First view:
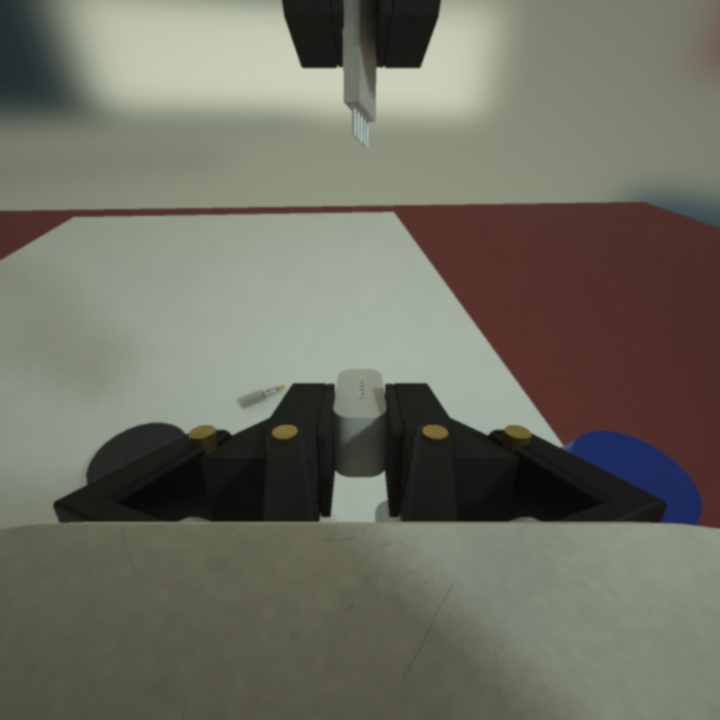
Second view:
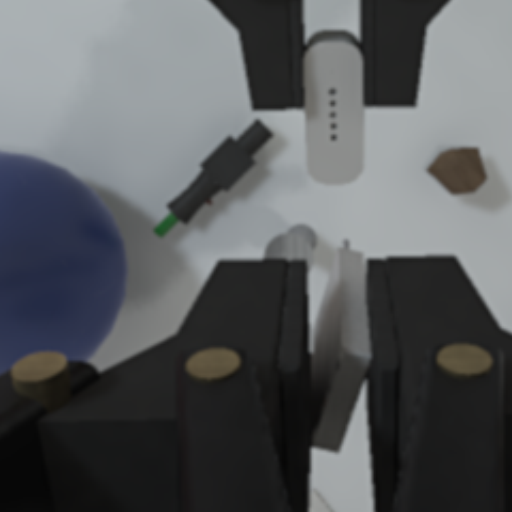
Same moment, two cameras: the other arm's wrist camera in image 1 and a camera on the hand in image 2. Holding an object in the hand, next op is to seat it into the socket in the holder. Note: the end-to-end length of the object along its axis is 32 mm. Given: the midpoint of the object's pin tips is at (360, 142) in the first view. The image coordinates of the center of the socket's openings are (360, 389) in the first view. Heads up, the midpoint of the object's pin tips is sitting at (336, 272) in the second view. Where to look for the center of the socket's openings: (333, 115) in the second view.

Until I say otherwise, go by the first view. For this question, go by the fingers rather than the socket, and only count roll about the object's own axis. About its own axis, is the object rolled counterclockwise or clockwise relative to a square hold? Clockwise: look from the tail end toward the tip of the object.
clockwise
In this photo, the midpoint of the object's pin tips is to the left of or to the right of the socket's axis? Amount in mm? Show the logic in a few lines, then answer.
Tip at (360, 142), socket at (360, 389)
Gap along the axis ≈ 59.0 mm
Pushed straight in, it lands at (360, 378)
Its miss has a component of 0.0 px left
Scale that way ≈ 3.63 px/mm
Offset = 0.0 / 3.63 = 0.0 mm
Final answer: 0.0 mm
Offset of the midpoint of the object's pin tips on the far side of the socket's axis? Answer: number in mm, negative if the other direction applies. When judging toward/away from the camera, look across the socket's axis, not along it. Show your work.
The first view: tip at (360, 142), socket at (360, 389)
The second view: tip at (336, 272), socket at (333, 115)
Let g be the gap along the axis, d the offset away from the first view's camera, and s the offset to the right in the first view
s ≈ 0.0 mm
In the first view it looks 57.4 mm out along the axis: 0.92 g + 0.39 d = 57.4
In the second view it looks 23.1 mm out along the axis: 0.26 g + 0.97 d - 0.01 s = 23.1
Solving: g = 59.0 mm, d = 8.0 mm
Final answer: 8.0
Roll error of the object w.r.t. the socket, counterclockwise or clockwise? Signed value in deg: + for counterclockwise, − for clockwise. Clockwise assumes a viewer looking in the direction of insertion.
-17
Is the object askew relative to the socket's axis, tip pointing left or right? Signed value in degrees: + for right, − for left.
0
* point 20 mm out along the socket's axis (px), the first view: (360, 314)
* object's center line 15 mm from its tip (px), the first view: (360, 64)
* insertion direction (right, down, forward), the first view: [0.00, 0.95, 0.32]
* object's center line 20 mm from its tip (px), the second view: (338, 345)
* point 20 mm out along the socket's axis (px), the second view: (333, 142)
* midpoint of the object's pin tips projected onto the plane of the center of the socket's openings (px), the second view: (333, 150)
